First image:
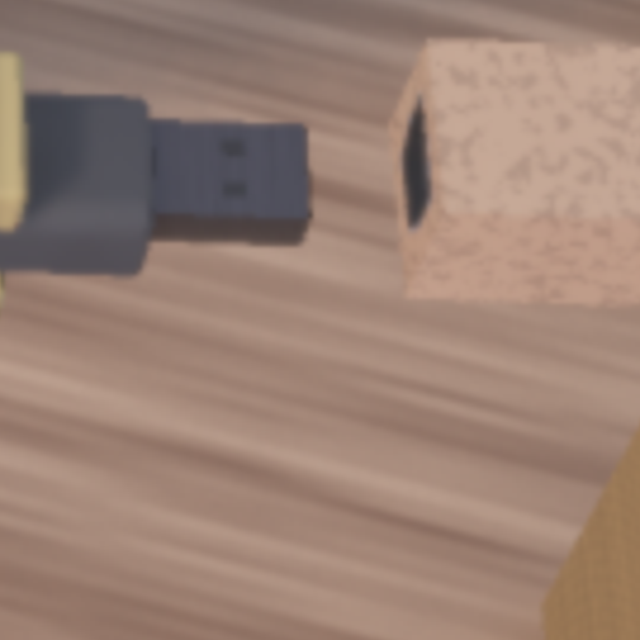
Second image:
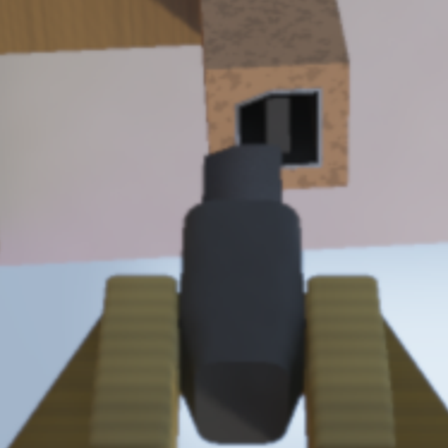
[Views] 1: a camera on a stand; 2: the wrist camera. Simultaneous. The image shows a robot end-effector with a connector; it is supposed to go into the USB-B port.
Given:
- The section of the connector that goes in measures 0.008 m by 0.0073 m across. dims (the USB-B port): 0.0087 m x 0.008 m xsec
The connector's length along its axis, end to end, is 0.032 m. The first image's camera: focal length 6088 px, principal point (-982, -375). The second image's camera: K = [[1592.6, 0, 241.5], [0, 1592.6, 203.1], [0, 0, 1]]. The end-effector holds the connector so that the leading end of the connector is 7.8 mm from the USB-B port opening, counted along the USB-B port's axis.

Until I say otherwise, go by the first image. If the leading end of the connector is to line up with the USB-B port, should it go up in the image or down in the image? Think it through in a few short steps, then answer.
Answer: Tip at (303, 193), USB-B port at (416, 168)
Gap along the axis ≈ 7.8 mm
Pushed straight in, it lands at (405, 196)
Its miss has a component of 28.3 px down in the image
Scale that way ≈ 13.2 px/mm
Offset = 28.3 / 13.2 = 2.1 mm
So: up

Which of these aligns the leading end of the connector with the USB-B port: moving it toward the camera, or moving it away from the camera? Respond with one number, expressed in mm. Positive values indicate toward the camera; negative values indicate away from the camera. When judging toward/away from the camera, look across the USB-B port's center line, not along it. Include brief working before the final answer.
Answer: The first image: tip at (303, 193), USB-B port at (416, 168)
The second image: tip at (241, 179), USB-B port at (278, 130)
Let g be the gap along the axis, d the offset away from the first image's camera, and s the offset downward in the first image
s ≈ 2.1 mm
In the first image it looks 8.4 mm out along the axis: 0.98 g + 0.22 d = 8.4
In the second image it looks -4.1 mm across the axis (right is positive): -0.83 d - 0.56 s = -4.1
Solving: g = 7.8 mm, d = 3.5 mm
So: 3.5

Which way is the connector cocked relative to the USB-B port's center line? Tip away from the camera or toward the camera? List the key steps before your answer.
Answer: If it were straight, the connector would be seen about 78° from end-on
It's seen about 82° from end-on
Its tail end leans 82 - 78 = 4° away from the camera, so its tip points toward the camera
So: toward

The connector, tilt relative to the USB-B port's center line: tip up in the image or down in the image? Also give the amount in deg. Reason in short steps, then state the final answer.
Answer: Tip at (303, 193)
20 mm back along its center line: (39, 183)
If it were straight, that would be at (41, 183)
The difference has a component of 0.3 px up in the image
At about 13.13 px/mm, that's 0.3 / 13.13 = 0.0 mm
Its tail end leans asin(0.0 / 20) = 0° that way
So: 0°
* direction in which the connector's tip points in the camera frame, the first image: [1.00, 0.03, -0.07]
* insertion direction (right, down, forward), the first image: [1.00, 0.04, -0.01]
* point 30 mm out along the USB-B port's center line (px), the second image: (304, 325)
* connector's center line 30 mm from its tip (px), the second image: (241, 385)
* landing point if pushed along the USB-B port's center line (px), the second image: (237, 134)

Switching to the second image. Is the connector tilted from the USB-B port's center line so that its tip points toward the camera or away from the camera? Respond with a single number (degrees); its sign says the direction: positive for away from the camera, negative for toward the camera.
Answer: 2
